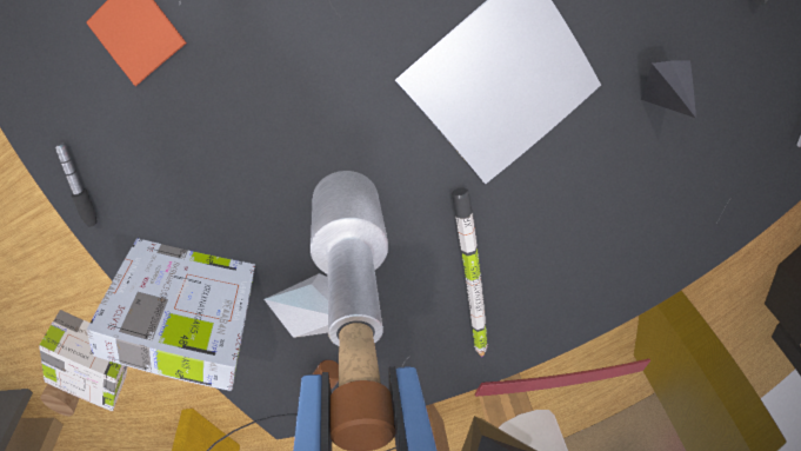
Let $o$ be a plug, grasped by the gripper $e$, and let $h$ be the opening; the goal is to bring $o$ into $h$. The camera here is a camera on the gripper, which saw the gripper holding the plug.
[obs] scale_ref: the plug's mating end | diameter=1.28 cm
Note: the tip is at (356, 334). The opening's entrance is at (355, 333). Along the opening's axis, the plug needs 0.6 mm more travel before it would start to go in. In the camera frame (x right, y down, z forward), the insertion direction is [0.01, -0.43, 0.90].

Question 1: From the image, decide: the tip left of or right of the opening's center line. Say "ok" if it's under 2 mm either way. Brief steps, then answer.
Tip at (356, 334), opening at (355, 333)
Gap along the axis ≈ 0.6 mm
Pushed straight in, it lands at (355, 333)
Its miss has a component of 0.1 px right
Scale that way ≈ 2.9 px/mm
Offset = 0.1 / 2.9 = 0.0 mm
Answer: ok

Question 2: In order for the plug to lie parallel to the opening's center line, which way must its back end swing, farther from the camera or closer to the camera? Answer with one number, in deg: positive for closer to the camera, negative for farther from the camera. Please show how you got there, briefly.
If it were straight, the plug would be seen about 50° from end-on
It's seen about 45° from end-on
Its back end leans 50 - 45 = 5° closer to the camera, so its tip points farther from the camera
Answer: -5
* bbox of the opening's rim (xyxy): [336, 320, 375, 345]
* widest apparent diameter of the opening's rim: 39 px
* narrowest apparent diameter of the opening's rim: 24 px
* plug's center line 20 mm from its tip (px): (359, 378)
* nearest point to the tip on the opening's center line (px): (355, 334)
